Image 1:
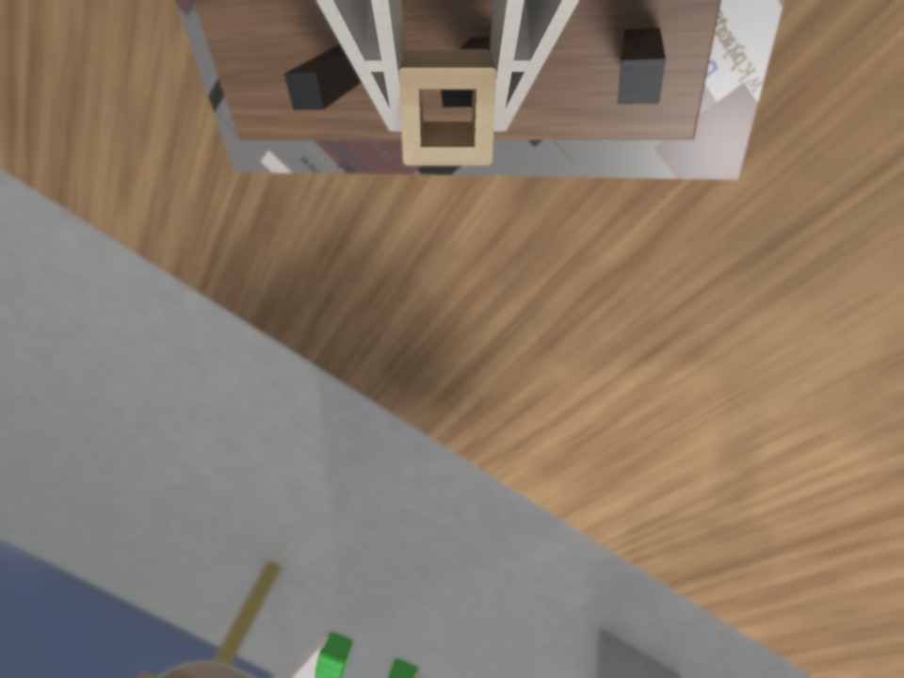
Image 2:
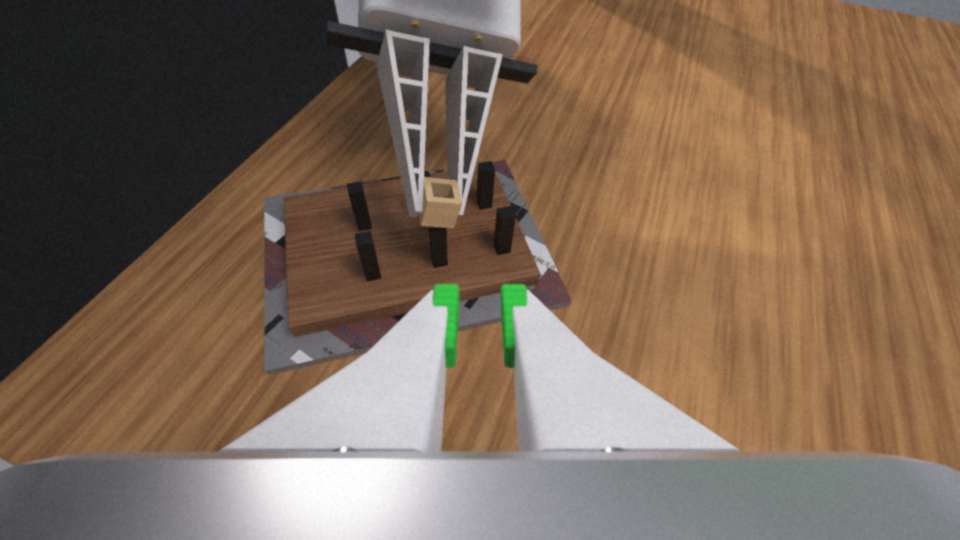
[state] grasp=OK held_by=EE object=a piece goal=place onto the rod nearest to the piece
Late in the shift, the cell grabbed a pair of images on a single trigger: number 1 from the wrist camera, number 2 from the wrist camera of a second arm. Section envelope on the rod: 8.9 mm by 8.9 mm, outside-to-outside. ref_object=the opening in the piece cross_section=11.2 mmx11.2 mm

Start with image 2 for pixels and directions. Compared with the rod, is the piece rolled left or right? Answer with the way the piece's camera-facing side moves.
left
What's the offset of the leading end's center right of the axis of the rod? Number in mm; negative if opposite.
-1
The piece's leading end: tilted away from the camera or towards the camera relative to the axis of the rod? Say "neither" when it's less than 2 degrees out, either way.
towards
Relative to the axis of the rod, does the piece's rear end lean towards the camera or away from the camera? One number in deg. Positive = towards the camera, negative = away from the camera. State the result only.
-3.1
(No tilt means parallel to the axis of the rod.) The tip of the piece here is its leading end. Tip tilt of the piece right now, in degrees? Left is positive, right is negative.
+14.7°
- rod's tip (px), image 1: [458, 87]
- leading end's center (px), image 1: [447, 95]
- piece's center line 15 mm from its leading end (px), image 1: [447, 114]
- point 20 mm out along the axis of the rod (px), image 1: [435, 114]
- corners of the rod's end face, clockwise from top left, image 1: [438, 67], [475, 66], [478, 107], [442, 107]
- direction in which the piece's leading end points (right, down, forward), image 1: [0.00, -0.63, 0.78]
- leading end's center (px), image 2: [435, 215]
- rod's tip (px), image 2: [437, 224]
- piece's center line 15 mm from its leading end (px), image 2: [441, 194]
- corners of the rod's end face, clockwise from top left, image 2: [427, 220], [443, 217], [446, 229], [431, 232]
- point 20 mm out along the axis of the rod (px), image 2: [435, 199]
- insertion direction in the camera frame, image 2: [-0.04, 0.59, 0.81]
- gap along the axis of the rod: 8 mm
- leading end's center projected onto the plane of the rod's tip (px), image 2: [436, 224]
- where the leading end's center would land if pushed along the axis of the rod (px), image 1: [456, 86]
